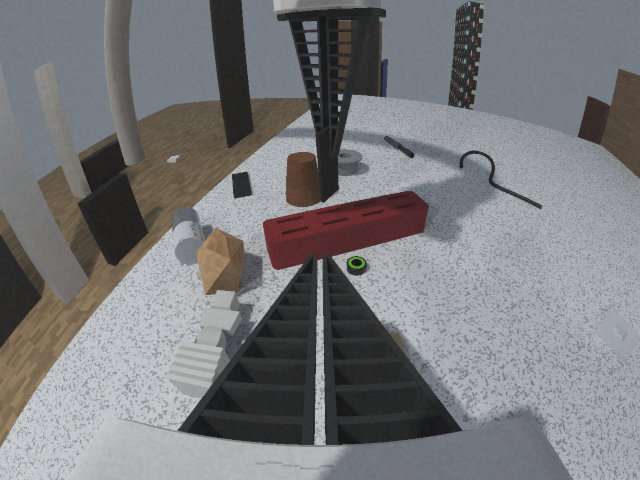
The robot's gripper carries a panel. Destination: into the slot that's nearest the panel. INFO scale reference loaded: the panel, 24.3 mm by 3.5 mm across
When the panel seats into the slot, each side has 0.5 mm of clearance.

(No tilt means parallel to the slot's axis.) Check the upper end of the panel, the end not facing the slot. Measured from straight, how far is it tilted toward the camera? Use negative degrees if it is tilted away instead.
10°

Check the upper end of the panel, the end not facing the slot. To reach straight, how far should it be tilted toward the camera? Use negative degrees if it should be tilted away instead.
-10°

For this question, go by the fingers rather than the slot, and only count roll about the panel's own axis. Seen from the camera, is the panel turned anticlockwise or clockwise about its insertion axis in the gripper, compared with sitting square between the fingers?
Clockwise

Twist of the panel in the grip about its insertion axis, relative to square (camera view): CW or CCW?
CW

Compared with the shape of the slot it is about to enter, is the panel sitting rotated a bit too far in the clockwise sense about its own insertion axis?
No

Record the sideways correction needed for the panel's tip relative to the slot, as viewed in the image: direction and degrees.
Left, 2°

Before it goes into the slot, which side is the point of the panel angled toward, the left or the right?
It's angled toward the right.

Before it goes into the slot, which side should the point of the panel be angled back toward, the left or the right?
It should be angled back toward the left.
